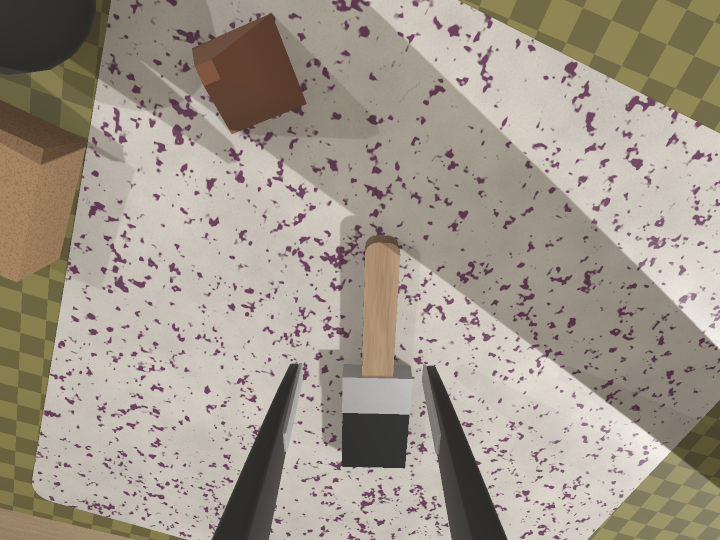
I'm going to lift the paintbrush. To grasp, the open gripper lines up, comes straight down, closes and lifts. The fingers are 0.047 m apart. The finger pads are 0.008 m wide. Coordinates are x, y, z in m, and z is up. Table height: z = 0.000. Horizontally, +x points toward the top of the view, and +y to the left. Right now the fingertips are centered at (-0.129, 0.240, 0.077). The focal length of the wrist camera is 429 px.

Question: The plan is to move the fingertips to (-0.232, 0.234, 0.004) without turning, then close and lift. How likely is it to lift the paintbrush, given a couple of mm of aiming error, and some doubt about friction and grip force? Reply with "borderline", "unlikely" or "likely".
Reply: borderline

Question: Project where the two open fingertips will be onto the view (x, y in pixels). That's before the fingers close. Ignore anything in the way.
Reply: (335, 433) and (408, 434)

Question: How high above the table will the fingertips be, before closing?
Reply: 0.004 m

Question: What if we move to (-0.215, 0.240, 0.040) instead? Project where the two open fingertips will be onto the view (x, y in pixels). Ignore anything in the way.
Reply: (320, 457) and (405, 458)

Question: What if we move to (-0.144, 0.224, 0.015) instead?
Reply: (349, 322) and (436, 324)

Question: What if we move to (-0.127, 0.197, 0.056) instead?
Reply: (406, 337) and (514, 339)

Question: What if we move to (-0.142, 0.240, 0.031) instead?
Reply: (316, 335) and (410, 336)
